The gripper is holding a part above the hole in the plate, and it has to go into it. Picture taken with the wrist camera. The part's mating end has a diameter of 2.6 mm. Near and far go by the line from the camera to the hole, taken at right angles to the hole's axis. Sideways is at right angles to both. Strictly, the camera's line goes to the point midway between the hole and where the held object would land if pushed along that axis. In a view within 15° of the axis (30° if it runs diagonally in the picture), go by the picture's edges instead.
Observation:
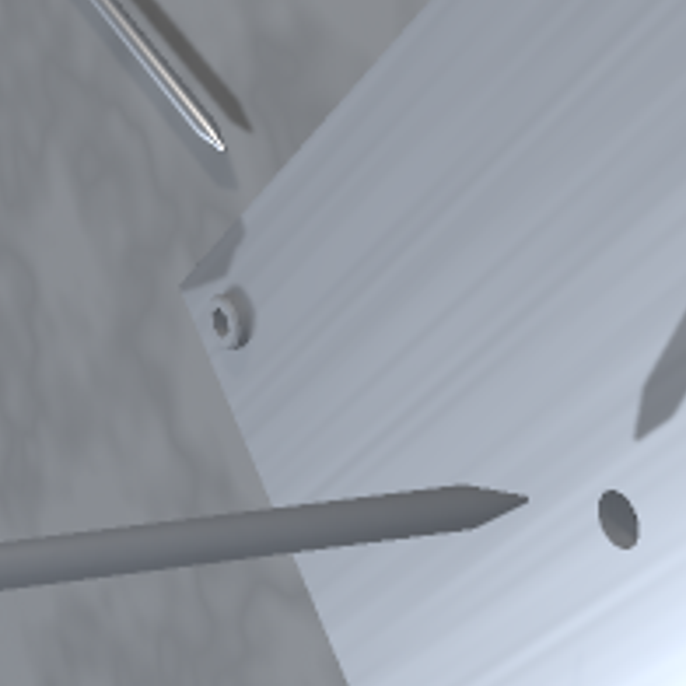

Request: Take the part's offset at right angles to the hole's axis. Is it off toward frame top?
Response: Yes
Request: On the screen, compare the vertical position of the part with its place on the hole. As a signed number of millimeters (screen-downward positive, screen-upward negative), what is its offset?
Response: -2.4 mm
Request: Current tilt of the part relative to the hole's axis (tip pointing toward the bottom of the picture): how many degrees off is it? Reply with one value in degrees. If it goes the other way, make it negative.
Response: 6.2
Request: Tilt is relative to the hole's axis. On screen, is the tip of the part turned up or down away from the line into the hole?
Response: down
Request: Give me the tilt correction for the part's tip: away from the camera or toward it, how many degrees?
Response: Away from the camera, 5.8°
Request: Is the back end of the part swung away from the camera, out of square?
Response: Yes
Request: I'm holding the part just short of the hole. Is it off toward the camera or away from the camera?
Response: It's off away from the camera.
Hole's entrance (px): (618, 519)
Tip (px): (527, 499)
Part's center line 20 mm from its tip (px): (215, 539)
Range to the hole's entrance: 16.4 cm
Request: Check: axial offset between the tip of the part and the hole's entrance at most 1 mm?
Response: No
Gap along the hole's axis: 5.3 mm
